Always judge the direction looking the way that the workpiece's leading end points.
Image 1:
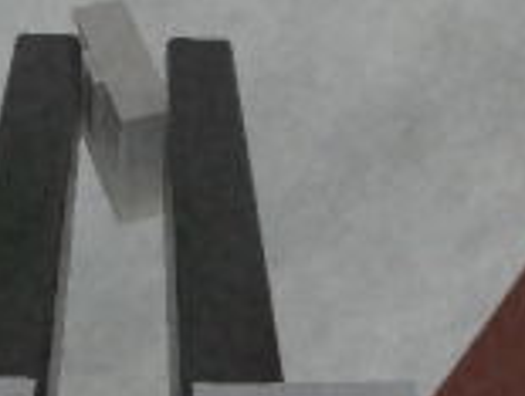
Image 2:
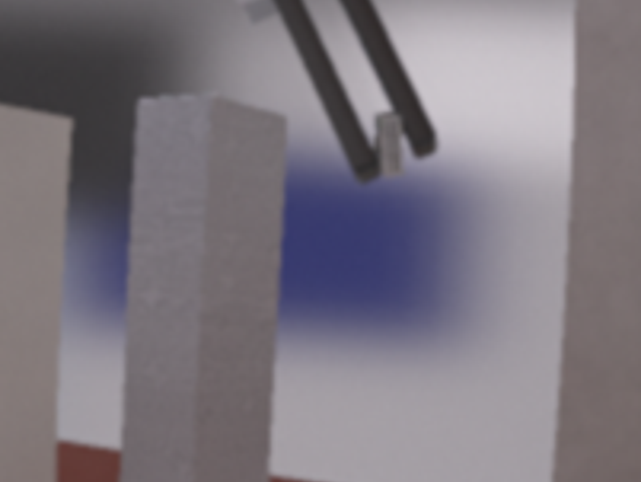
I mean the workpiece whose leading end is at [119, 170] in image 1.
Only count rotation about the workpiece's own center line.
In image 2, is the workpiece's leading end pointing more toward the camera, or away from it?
toward

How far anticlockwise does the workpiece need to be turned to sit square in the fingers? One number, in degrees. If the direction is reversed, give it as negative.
-20
